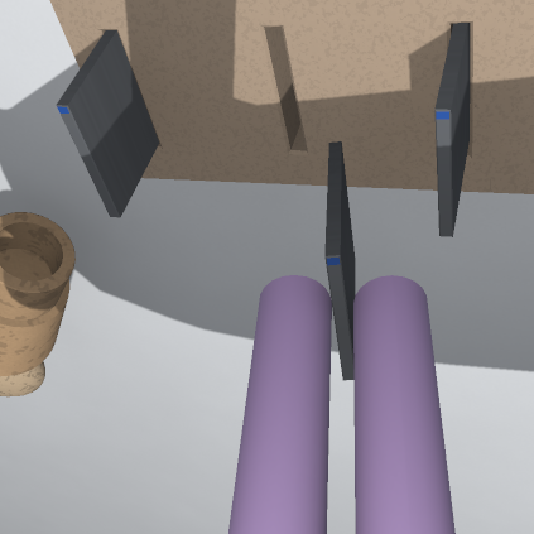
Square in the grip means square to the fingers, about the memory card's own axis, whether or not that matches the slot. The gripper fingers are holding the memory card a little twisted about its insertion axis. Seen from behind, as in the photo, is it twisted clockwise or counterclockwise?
Counterclockwise
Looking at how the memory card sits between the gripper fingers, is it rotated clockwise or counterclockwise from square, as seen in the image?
Counterclockwise
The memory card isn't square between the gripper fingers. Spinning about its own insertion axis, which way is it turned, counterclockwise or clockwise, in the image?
counterclockwise
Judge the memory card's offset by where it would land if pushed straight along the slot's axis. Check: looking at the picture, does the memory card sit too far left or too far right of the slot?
Too far right
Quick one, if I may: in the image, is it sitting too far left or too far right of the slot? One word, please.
right
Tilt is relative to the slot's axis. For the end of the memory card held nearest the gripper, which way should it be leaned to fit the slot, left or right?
left
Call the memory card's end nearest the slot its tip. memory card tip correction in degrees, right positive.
7
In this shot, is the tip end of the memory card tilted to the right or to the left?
It's tilted to the left.
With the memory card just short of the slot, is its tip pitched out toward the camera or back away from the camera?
Back away from the camera
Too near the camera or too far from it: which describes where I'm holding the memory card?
Too far from it.
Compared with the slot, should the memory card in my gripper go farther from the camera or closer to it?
It should go closer to the camera.
